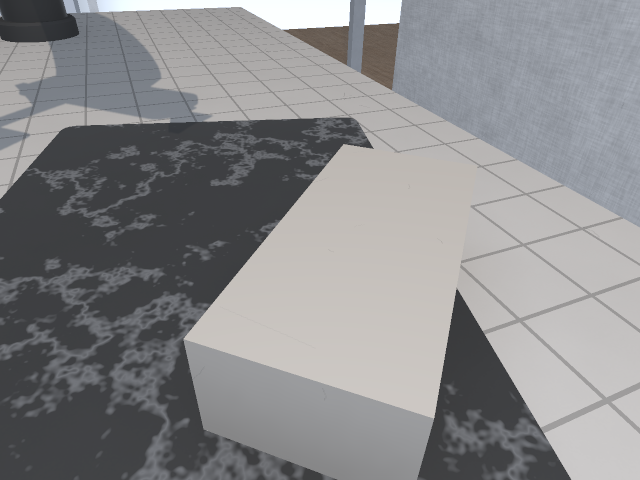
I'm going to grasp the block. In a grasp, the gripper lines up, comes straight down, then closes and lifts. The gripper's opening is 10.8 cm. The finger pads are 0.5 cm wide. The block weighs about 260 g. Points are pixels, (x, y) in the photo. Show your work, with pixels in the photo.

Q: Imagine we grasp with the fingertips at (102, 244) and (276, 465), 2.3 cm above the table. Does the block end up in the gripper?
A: Way in: clear.
The fingers overlap it by 1.5 cm from their tips.
They only catch its edge, so the first finger pushes it aside.
Answer: No
